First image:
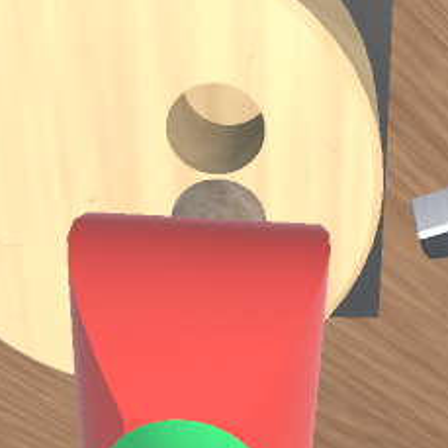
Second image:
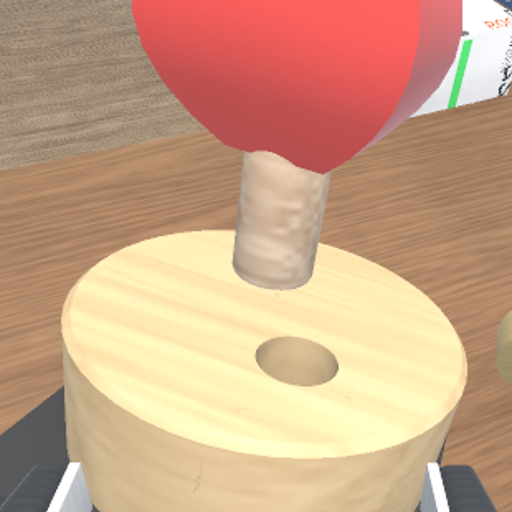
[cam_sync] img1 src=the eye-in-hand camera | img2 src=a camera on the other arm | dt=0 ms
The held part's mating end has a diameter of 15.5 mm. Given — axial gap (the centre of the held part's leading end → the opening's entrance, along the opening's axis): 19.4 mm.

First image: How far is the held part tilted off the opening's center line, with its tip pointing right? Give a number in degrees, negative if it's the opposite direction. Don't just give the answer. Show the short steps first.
Tip at [218, 219]
50 mm back along its center line: [192, 409]
If it were straight, that would be at [180, 407]
The difference has a component of 11.8 px right
At about 8.12 px/mm, that's 11.8 / 8.12 = 1.5 mm
Its back end leans asin(1.5 / 50) = 2° that way, so its tip points left
Answer: -2
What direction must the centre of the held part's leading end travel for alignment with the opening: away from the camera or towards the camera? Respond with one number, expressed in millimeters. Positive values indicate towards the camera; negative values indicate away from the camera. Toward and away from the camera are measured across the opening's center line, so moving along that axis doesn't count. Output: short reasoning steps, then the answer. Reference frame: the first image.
The first image: tip at [218, 219], opening at [215, 129]
The second image: tip at [272, 270], opening at [297, 359]
Let g be the gap along the axis, d the offset away from the first image's camera, and s the offset to the right in the first image
s ≈ 4.0 mm
In the first image it looks 14.1 mm out along the axis: 0.4 g + 0.92 d - 0.02 s = 14.1
In the second image it looks 15.8 mm out along the axis: 0.82 g + 0.26 d - 0.5 s = 15.8
Solving: g = 19.5 mm, d = 6.9 mm
Answer: 6.9
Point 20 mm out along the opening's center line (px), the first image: [202, 177]
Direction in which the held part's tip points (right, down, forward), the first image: [-0.01, -0.53, 0.85]
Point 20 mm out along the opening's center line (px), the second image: [314, 275]
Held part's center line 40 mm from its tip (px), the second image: [305, 46]
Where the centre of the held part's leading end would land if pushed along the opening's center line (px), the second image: [259, 353]
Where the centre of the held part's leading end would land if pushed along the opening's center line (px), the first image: [229, 169]
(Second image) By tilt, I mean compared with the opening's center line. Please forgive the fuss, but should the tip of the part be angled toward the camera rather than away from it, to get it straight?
Yes
